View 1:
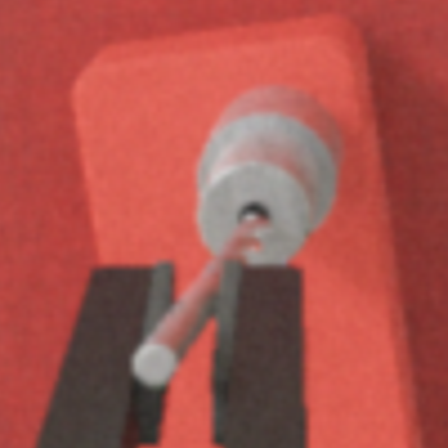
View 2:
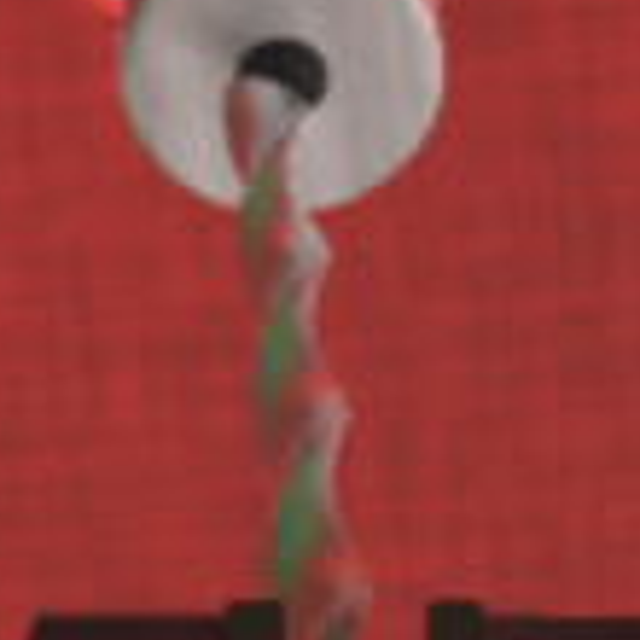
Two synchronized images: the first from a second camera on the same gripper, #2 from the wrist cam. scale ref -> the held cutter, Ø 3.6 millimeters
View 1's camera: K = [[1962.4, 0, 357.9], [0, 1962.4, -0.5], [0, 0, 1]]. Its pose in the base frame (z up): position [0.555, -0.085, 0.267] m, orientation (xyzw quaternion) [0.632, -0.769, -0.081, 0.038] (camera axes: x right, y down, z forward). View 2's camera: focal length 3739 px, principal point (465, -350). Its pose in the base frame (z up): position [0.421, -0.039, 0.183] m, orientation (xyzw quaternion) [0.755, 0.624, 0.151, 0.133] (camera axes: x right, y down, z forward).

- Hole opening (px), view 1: (254, 218)
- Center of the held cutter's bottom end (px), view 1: (258, 224)
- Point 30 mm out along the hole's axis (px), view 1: (225, 302)
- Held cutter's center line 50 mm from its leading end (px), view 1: (178, 334)
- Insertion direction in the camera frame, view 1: [0.04, -0.17, 0.98]
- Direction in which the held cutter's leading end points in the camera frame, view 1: [0.09, -0.08, 0.99]
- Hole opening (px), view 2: (281, 79)
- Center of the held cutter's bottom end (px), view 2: (264, 98)
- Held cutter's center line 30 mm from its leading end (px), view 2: (322, 611)
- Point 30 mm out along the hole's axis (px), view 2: (297, 520)
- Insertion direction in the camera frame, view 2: [-0.06, -0.39, 0.92]
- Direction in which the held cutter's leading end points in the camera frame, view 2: [-0.11, -0.47, 0.88]
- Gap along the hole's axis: 2 mm
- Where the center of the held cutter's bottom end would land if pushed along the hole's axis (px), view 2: (264, 76)
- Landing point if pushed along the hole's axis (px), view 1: (260, 219)
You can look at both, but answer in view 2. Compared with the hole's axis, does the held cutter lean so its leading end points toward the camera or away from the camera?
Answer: Toward
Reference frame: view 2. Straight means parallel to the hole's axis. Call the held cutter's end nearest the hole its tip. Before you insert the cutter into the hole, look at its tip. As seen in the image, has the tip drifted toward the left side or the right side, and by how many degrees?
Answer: The left side, 3 degrees
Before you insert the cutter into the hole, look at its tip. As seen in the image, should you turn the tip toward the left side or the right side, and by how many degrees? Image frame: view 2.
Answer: The right side, 3 degrees
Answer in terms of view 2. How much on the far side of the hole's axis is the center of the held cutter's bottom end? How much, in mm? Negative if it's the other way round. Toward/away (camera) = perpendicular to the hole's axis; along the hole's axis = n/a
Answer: 0
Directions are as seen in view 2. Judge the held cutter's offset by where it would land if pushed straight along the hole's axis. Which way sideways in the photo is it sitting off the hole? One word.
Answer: left
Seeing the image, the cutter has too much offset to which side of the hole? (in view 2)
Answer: The left
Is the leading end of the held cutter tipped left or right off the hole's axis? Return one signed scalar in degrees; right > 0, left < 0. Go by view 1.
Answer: 4
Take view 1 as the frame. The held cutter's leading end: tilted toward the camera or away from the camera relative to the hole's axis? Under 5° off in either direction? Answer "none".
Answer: none
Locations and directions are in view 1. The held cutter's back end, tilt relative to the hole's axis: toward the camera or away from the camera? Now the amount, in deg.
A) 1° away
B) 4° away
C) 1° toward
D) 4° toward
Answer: D
